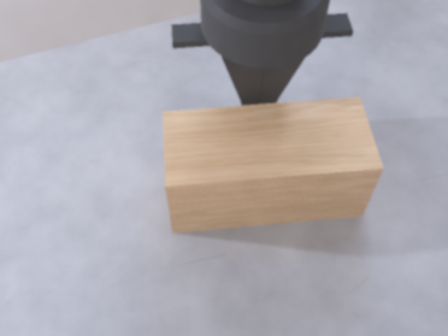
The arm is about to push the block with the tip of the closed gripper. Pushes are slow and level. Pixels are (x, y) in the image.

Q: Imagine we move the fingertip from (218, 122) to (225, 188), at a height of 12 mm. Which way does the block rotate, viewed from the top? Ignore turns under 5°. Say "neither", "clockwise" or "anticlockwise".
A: anticlockwise
